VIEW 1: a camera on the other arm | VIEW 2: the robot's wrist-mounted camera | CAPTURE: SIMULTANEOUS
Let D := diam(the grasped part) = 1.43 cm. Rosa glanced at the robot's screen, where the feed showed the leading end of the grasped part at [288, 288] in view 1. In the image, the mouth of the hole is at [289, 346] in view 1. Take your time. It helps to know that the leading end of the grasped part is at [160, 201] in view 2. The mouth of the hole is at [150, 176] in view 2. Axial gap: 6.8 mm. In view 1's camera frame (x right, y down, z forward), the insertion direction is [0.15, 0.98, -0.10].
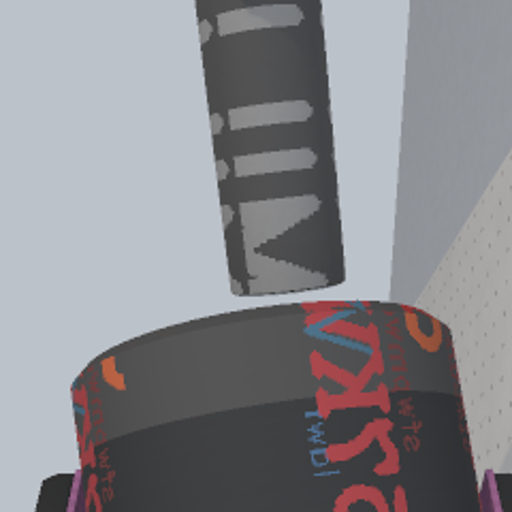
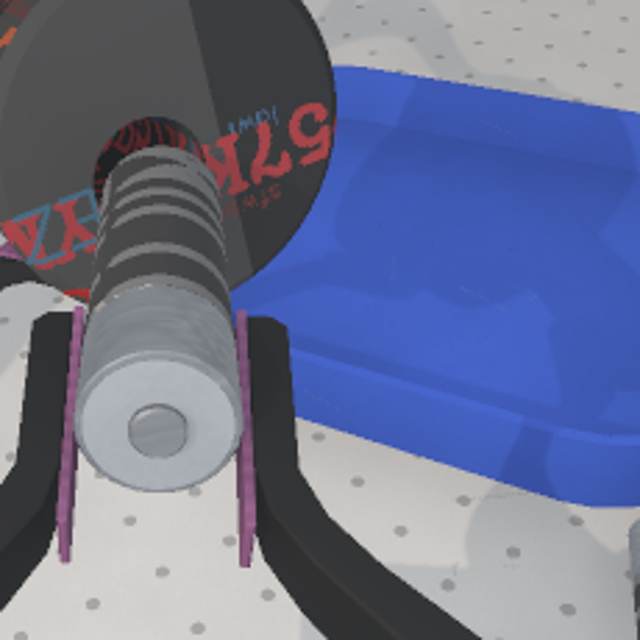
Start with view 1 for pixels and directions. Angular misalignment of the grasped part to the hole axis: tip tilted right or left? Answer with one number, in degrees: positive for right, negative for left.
-3
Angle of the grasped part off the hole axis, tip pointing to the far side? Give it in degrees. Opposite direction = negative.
22
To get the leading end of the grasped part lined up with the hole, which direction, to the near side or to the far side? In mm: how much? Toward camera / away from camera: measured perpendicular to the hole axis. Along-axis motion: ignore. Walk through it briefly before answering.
View 1: tip at [288, 288], hole at [289, 346]
View 2: tip at [160, 201], hole at [150, 176]
Let g be the gap along the axis, d the offset away from view 1's camera, and s the offset to the right in view 1
s ≈ 1.0 mm
In view 1 it looks 7.0 mm out along the axis: 0.97 g - 0.24 d = 7.0
In view 2 it looks 2.7 mm out along the axis: 0.44 g + 0.64 d + 0.63 s = 2.7
Solving: g = 6.9 mm, d = -1.5 mm
Answer: 1.5 mm to the far side
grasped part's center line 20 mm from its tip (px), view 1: [270, 116]
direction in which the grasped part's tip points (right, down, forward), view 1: [0.11, 0.95, 0.28]
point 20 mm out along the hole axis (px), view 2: [214, 222]
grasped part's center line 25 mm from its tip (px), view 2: [159, 293]
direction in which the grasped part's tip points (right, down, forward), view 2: [0.02, -0.48, 0.88]
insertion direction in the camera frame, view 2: [-0.35, -0.37, 0.86]
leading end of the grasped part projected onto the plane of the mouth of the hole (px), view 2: [141, 186]
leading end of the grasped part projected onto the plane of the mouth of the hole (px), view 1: [297, 342]
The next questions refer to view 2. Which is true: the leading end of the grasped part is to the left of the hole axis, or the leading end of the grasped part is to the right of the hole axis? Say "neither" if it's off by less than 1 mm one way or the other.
left
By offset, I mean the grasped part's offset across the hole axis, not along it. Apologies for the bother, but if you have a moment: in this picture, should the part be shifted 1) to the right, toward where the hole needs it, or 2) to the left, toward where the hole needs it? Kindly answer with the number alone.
1
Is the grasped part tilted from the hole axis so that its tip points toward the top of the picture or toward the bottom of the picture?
up
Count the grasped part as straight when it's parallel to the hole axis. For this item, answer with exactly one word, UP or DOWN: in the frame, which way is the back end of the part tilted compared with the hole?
DOWN
